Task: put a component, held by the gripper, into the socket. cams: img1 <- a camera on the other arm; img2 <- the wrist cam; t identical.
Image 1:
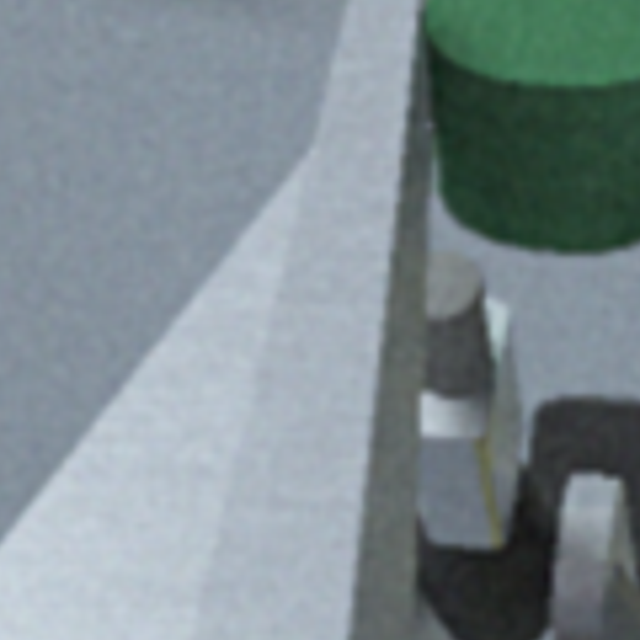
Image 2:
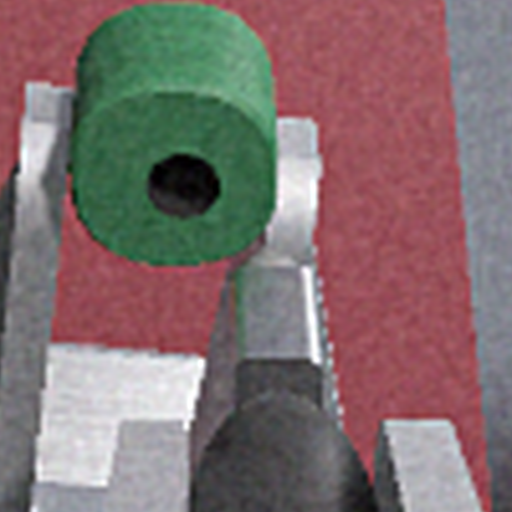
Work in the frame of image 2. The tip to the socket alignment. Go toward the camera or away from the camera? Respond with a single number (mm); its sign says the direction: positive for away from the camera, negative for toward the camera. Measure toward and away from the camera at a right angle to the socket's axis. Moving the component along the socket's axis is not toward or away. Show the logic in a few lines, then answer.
Image 2: tip at [269, 282], socket at [183, 186]
Image 1: tip at [439, 283], socket at [555, 178]
Let g be the gap along the axis, d the offset away from image 2's camera, and s the offset to the right in image 2
s ≈ 7.9 mm
In image 2 it looks 9.0 mm out along the axis: 0.54 g + 0.84 d - 0.04 s = 9.0
In image 1 it looks 8.0 mm out along the axis: 0.78 g + 0.62 d - 0.11 s = 8.0
Solving: g = 5.2 mm, d = 7.7 mm
=> -7.7
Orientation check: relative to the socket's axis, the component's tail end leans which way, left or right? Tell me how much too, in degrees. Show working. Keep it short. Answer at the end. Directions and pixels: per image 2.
Tip at [269, 282]
30 mm back along its center line: [277, 433]
If it were straight, that would be at [283, 494]
The difference has a component of 5.2 px left
At about 12.04 px/mm, that's 5.2 / 12.04 = 0.4 mm
Its tail end leans asin(0.4 / 30) = 1° that way, so its tip points right
=> left, 1°
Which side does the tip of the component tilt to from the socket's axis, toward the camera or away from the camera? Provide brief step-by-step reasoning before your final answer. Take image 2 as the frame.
If it were straight, the component would be seen about 36° from end-on
It's seen about 24° from end-on
Its tail end leans 36 - 24 = 12° toward the camera, so its tip points away from the camera
=> away
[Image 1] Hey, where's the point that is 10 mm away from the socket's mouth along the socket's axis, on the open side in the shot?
[557, 273]
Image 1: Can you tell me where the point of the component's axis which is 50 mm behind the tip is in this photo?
[495, 579]
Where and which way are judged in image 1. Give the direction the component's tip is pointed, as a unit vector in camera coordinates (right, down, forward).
[-0.07, -0.66, -0.75]
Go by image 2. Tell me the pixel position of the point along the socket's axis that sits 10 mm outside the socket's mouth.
[183, 247]
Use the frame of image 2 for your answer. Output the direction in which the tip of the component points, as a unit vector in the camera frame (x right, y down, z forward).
[-0.02, -0.57, 0.82]
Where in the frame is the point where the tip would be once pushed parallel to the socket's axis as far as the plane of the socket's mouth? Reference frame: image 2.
[267, 250]
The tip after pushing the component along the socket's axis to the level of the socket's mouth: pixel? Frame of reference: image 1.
[435, 230]
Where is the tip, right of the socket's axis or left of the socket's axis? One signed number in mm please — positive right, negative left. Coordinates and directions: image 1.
-9.4
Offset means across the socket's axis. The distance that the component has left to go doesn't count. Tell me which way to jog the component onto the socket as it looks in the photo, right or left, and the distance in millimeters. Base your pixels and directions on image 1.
Right, 9.4 millimeters
